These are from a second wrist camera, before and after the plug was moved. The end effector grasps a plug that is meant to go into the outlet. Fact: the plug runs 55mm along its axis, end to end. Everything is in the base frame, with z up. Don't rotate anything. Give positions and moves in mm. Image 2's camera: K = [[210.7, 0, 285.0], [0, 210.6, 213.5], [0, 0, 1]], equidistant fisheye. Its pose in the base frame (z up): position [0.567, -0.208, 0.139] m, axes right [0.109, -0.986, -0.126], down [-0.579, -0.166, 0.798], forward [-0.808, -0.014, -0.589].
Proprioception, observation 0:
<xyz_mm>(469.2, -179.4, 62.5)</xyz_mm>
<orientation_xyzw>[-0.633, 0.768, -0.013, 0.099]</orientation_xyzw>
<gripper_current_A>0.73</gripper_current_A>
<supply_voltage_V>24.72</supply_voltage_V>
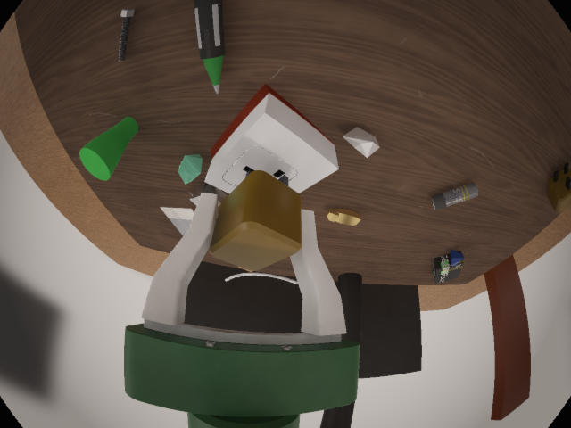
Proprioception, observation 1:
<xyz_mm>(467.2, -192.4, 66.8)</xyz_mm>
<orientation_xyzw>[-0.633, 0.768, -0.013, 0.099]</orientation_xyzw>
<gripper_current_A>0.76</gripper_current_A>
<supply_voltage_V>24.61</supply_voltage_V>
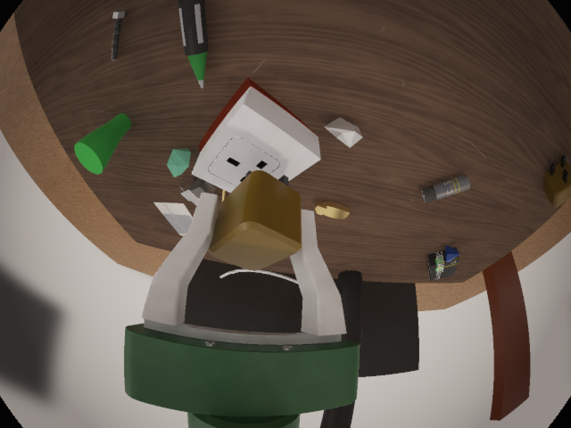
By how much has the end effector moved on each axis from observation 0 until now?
(-2.0, -13.0, 4.3)
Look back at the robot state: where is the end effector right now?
(467.2, -192.4, 66.8)
